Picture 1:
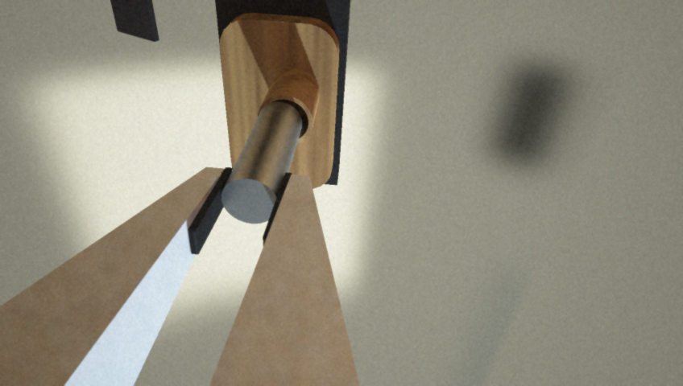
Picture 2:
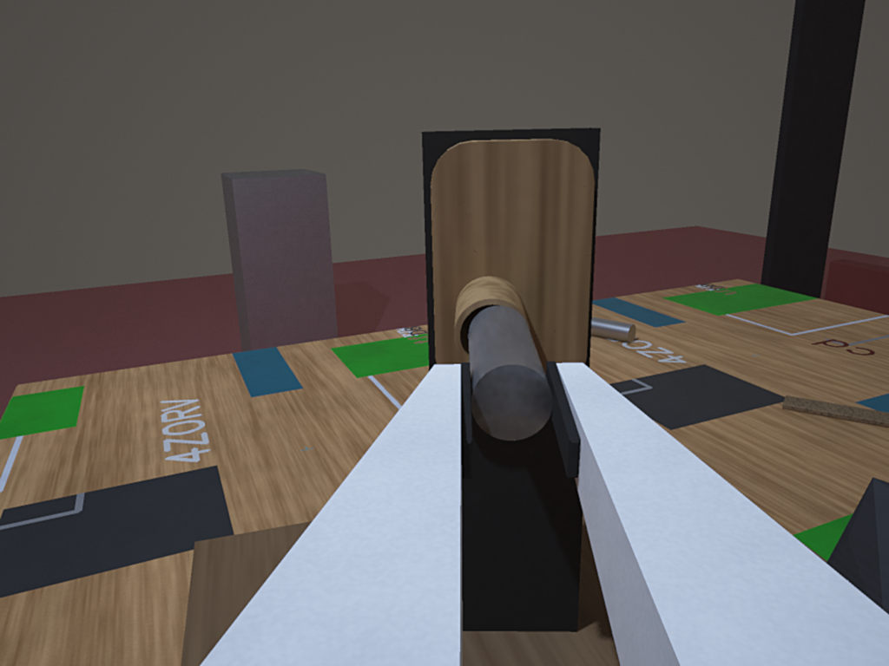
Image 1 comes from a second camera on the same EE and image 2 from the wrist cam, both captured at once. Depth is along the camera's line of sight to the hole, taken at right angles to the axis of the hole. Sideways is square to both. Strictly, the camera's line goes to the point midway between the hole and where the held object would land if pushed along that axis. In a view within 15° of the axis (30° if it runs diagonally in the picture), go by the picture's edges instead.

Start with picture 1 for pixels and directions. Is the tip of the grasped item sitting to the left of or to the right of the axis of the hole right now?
Left
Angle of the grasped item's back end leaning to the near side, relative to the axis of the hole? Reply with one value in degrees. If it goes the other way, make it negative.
-1
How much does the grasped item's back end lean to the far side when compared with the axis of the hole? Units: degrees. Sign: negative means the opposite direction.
1
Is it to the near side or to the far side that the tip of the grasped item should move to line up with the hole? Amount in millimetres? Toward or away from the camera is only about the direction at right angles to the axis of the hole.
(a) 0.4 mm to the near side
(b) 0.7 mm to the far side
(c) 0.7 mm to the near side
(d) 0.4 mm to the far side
c
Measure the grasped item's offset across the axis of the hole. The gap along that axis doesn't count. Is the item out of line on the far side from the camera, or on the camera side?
On the far side from the camera, 0.7 mm.
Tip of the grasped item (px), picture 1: [280, 121]
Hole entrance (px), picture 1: [285, 121]
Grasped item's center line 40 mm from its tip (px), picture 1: [253, 192]
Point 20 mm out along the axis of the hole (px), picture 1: [274, 151]
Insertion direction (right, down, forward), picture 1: [0.05, -0.58, 0.81]
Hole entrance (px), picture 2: [492, 335]
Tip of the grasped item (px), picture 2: [498, 334]
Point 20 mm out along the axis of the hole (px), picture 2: [495, 363]
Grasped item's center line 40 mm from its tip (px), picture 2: [510, 394]
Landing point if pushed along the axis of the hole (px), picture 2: [498, 334]
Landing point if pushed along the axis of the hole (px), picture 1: [280, 121]
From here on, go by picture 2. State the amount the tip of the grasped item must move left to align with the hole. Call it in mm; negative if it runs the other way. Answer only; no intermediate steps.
1.6
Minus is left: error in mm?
1.6 mm
